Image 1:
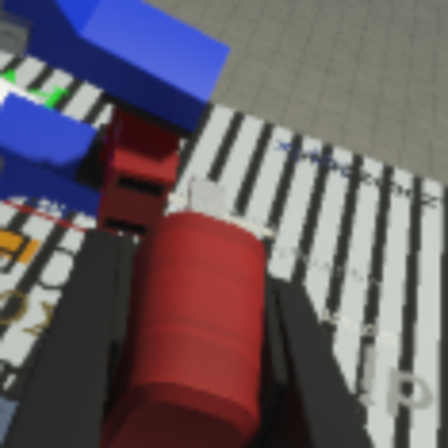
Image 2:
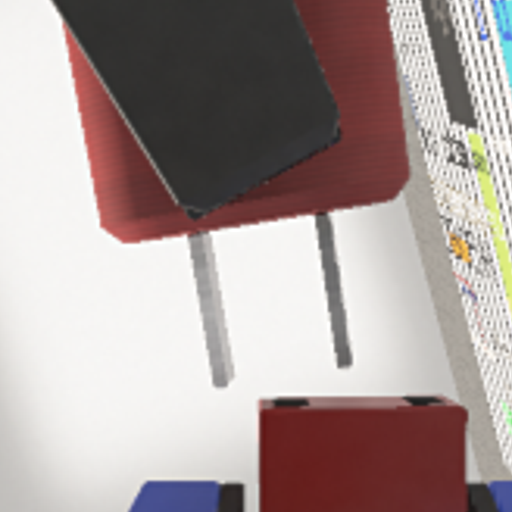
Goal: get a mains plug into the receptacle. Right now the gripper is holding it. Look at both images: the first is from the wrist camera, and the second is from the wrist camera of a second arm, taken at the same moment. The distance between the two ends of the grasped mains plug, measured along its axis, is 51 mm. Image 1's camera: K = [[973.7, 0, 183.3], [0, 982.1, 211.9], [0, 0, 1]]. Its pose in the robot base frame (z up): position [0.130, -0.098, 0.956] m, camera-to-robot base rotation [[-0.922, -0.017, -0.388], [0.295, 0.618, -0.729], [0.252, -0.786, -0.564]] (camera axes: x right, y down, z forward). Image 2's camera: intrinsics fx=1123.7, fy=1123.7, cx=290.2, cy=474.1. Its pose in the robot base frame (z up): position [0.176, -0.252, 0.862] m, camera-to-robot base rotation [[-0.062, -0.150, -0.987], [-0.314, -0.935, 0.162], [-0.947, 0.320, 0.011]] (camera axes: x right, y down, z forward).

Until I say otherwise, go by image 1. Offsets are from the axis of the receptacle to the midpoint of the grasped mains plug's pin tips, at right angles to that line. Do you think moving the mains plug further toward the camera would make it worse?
Yes

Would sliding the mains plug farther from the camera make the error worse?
No

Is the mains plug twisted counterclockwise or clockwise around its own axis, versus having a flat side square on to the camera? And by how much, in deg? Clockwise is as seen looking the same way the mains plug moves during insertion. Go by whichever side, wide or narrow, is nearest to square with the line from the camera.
17° clockwise

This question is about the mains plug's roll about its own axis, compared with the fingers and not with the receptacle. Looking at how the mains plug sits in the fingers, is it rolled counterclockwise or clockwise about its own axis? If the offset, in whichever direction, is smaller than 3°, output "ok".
Clockwise

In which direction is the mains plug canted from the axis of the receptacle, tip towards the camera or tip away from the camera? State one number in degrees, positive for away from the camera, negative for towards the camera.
+9

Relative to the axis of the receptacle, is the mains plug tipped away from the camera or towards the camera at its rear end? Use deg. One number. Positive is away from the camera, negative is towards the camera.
-9

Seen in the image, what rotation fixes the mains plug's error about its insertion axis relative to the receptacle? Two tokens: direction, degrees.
anticlockwise 7

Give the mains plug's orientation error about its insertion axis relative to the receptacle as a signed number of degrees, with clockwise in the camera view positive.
7°

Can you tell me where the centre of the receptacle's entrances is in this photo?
[133, 207]

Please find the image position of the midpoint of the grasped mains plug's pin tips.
[194, 206]

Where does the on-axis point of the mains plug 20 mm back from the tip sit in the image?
[184, 292]

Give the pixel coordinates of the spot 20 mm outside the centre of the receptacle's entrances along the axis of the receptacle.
[117, 301]

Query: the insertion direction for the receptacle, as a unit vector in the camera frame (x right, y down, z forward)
[0.10, -0.79, 0.60]

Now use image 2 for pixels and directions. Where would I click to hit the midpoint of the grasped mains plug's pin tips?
[285, 376]

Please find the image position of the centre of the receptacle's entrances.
[357, 401]

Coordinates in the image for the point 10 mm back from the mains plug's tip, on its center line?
[269, 279]

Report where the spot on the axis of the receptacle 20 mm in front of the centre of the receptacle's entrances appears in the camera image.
[357, 185]

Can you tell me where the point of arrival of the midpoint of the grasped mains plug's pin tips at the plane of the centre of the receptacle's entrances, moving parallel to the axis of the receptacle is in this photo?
[285, 392]

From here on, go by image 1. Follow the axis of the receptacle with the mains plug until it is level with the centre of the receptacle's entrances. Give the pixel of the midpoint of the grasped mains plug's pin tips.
[195, 198]
